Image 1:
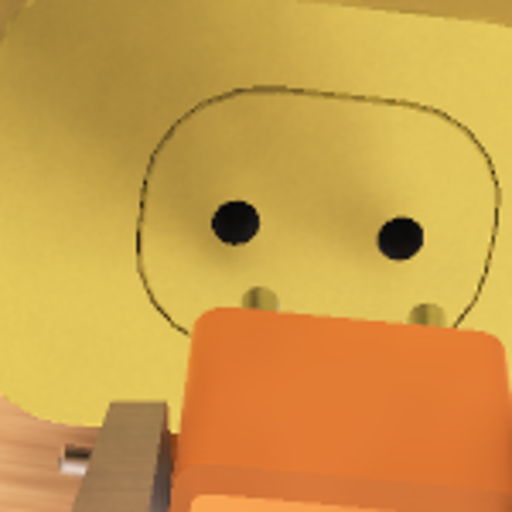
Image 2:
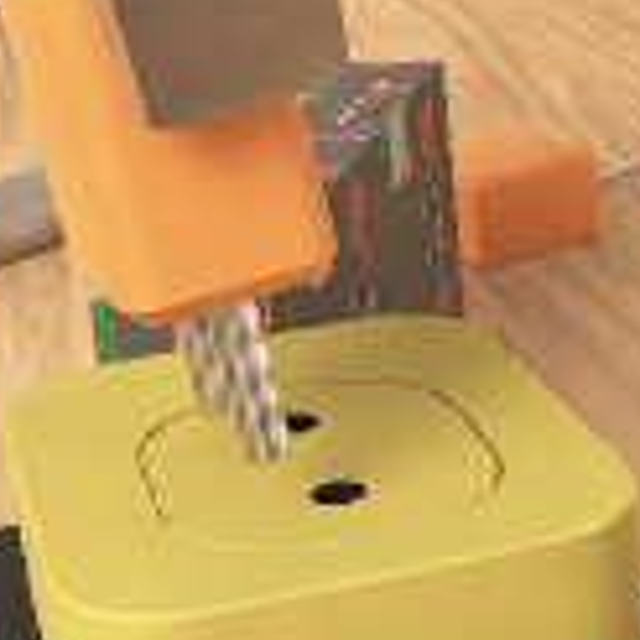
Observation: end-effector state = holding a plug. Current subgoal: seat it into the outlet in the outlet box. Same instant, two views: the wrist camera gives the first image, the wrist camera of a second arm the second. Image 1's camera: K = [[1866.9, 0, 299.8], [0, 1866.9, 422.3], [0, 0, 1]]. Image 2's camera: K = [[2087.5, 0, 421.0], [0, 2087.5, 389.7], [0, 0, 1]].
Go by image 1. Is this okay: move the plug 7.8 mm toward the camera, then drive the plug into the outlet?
No. Tilt the plug's rear end 8° right and 4° toward the camera, pivoting on its tip. Turn it 3° clockwise, as seen from its rear end. Then make that move, and push it straight in.
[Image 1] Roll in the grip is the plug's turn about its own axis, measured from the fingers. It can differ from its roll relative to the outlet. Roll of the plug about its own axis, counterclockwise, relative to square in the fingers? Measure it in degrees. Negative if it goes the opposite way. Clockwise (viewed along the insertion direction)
-6
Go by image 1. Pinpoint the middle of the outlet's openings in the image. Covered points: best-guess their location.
x=318, y=231
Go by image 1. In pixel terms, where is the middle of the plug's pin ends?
x=343, y=309
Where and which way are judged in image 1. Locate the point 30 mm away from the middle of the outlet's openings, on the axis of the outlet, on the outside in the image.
x=351, y=353
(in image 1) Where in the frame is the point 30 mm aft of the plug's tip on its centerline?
x=342, y=467
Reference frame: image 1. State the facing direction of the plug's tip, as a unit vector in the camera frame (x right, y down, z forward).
[0.02, -0.58, 0.82]
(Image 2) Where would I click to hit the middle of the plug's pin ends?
x=245, y=433
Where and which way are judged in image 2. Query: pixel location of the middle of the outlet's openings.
x=315, y=457
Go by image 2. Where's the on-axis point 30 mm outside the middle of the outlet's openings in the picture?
x=280, y=158
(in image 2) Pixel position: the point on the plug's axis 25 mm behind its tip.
x=177, y=178
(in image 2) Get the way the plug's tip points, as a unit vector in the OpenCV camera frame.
[0.22, 0.93, 0.29]
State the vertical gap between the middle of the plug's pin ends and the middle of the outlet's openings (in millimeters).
5.1 mm
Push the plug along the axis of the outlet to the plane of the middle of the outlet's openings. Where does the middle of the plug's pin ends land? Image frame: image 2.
x=252, y=483
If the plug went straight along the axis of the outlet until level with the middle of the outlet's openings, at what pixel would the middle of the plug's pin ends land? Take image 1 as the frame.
x=338, y=289
